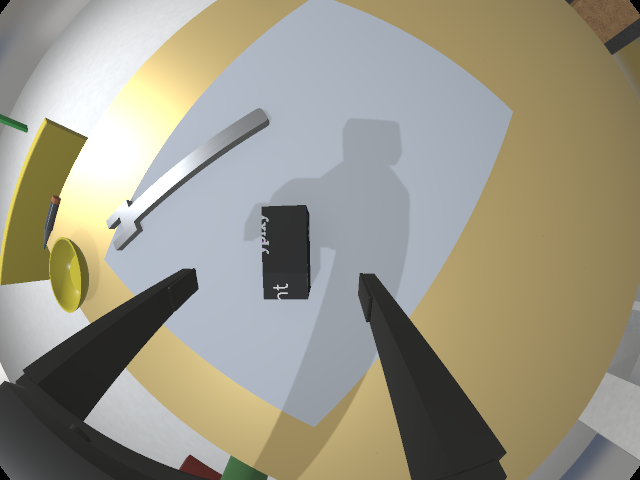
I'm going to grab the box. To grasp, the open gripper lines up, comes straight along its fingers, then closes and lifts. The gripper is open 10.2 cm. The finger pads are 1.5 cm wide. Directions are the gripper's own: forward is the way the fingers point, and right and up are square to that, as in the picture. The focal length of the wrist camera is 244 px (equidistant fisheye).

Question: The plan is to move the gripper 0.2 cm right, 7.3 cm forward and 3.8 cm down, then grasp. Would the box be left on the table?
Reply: No.

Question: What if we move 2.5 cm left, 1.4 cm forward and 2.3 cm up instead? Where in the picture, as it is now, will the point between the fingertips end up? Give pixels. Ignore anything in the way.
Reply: (237, 238)

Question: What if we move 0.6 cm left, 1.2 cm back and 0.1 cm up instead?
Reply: (258, 288)

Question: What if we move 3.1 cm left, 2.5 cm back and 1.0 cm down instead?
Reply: (211, 315)

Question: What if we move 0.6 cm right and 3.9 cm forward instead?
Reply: (290, 261)
